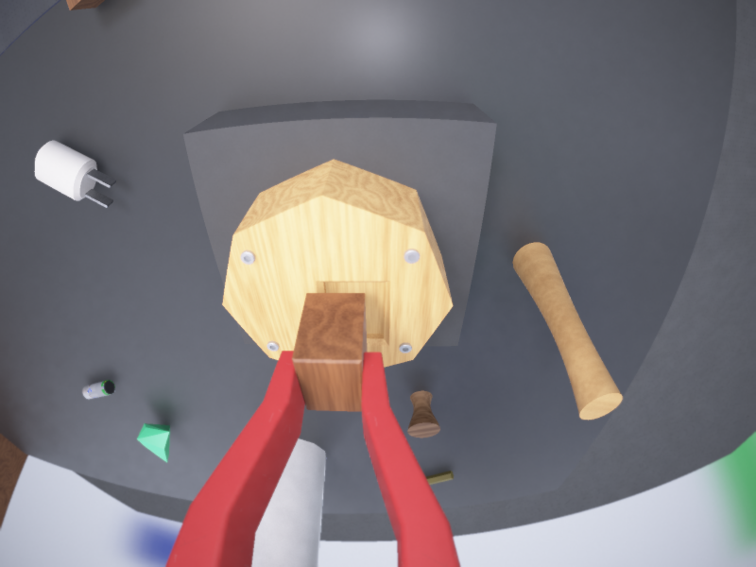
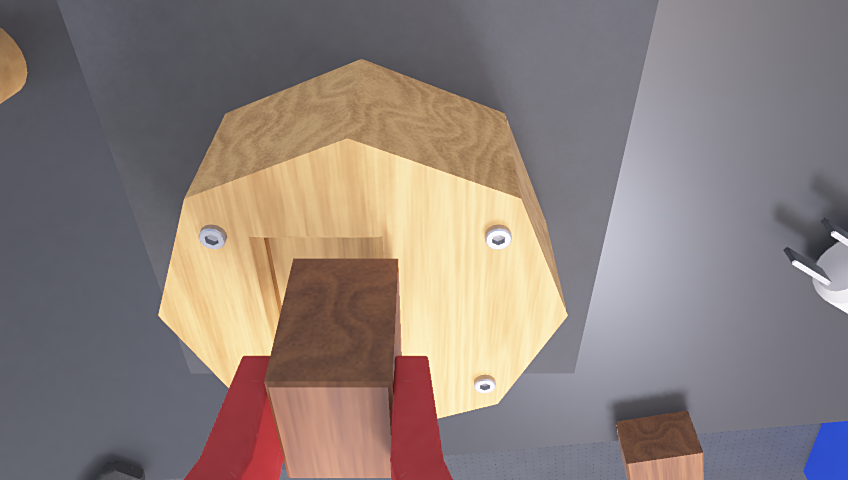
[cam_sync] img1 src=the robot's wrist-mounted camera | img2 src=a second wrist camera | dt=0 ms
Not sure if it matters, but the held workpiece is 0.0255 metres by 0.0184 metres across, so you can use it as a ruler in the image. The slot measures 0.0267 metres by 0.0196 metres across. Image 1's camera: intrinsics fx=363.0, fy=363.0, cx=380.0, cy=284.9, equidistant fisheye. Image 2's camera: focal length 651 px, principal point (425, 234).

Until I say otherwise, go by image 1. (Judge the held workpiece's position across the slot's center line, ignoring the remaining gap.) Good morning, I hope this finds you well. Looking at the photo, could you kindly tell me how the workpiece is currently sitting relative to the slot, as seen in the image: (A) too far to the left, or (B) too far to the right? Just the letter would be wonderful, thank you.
A

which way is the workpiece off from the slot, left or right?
left

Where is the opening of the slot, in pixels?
(355, 316)

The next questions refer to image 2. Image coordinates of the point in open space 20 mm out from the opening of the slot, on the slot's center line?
(309, 383)

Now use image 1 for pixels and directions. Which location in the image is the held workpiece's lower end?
(338, 320)

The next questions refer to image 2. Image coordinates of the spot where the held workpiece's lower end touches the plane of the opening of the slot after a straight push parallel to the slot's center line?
(352, 298)

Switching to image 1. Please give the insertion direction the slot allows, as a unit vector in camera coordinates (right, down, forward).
[0.00, -0.63, 0.77]

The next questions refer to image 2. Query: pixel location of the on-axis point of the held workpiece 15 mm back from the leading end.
(343, 370)

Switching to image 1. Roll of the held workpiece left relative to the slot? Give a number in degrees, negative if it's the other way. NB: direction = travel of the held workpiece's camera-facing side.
0.0

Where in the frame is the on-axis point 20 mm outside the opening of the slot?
(351, 362)

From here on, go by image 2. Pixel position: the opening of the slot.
(324, 298)

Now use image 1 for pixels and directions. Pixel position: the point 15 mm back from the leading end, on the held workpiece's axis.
(334, 355)

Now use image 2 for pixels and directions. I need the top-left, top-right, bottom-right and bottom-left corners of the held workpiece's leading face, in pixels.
(297, 259), (395, 259), (398, 349), (312, 349)

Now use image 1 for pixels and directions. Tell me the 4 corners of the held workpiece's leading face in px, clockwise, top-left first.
(309, 293), (363, 293), (365, 344), (317, 344)

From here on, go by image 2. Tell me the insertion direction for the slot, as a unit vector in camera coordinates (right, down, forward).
[0.00, -0.63, 0.77]

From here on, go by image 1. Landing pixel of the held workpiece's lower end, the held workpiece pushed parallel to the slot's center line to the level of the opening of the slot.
(339, 316)

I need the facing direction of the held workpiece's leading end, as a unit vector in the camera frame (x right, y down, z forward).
[0.00, -0.63, 0.77]

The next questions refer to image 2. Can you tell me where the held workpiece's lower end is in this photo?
(351, 307)
